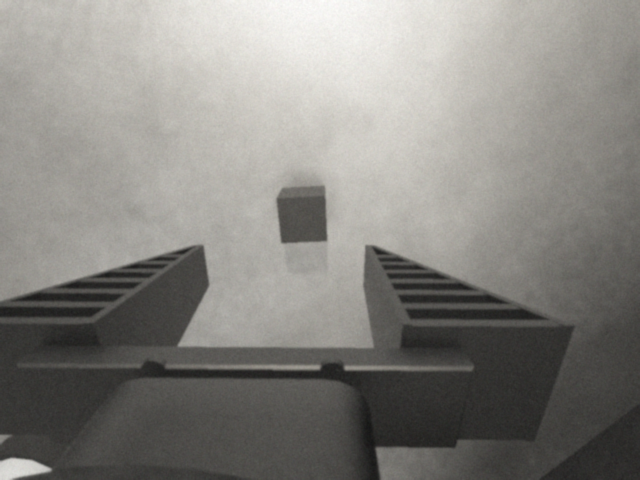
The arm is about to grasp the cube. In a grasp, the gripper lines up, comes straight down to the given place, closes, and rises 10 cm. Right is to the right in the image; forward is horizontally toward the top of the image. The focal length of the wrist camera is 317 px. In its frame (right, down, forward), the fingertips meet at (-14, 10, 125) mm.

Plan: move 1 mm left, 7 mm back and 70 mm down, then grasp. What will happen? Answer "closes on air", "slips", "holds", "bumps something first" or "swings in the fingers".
closes on air

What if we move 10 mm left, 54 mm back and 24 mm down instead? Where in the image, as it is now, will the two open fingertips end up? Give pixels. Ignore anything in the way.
(216, 338) and (334, 339)

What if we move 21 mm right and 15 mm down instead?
(267, 250) and (409, 250)

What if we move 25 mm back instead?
(214, 318) and (361, 319)

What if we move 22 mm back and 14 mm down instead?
(223, 294) and (358, 294)
